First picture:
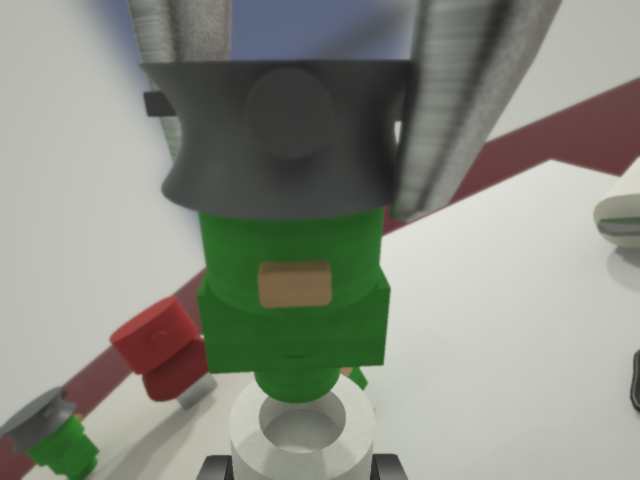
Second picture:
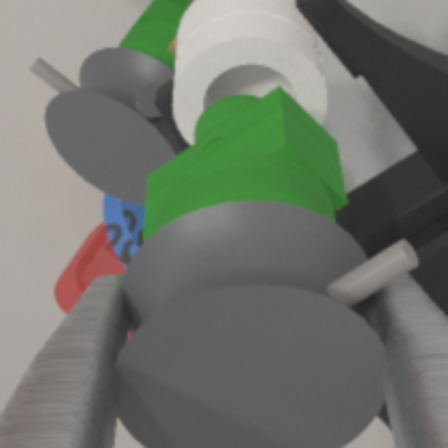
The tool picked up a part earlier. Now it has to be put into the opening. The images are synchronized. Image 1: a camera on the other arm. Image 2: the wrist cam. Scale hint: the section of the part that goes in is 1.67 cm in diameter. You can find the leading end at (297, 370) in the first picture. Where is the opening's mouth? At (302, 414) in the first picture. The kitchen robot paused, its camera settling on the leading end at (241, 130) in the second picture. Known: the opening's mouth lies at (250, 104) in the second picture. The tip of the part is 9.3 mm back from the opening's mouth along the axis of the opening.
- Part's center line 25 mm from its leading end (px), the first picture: (293, 256)
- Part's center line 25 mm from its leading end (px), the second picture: (245, 231)
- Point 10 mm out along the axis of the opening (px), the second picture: (251, 136)
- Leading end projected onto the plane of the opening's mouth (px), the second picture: (240, 100)
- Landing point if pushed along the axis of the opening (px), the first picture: (297, 407)

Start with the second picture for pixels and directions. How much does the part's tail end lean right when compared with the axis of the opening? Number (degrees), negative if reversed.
0

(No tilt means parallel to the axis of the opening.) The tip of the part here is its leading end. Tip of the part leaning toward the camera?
Yes

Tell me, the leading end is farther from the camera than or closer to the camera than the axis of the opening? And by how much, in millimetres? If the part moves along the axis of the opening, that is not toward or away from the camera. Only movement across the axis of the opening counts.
0.8 mm closer

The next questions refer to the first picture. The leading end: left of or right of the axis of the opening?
Left
